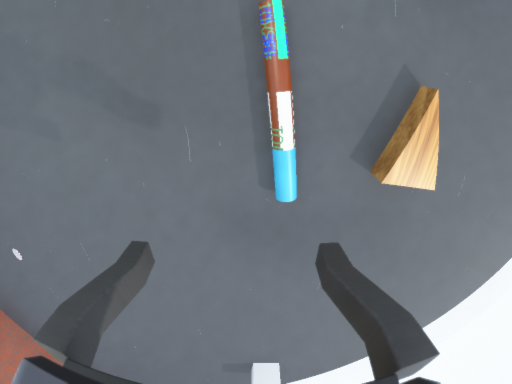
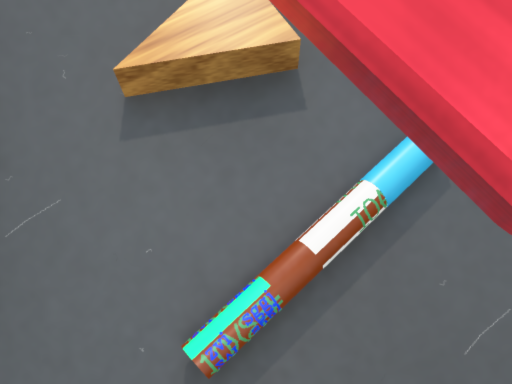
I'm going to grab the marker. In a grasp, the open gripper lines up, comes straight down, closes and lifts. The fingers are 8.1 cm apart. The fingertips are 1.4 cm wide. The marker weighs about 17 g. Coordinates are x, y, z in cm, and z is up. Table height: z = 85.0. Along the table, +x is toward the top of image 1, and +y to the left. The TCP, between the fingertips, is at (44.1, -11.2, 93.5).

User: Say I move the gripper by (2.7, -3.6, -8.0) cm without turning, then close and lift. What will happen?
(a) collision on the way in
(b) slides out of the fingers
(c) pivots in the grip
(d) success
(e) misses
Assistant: d

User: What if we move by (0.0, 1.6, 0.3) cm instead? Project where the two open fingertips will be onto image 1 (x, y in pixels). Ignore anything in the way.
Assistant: (122, 254) and (284, 261)

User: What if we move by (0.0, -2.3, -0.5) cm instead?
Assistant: (197, 249) and (357, 245)

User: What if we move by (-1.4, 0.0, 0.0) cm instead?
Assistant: (158, 271) and (312, 273)

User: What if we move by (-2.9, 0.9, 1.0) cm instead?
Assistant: (147, 300) and (294, 306)

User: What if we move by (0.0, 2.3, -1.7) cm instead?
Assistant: (127, 230) and (267, 233)

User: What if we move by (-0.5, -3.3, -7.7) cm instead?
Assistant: (229, 189) and (333, 189)

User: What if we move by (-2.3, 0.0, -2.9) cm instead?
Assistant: (175, 249) and (301, 250)
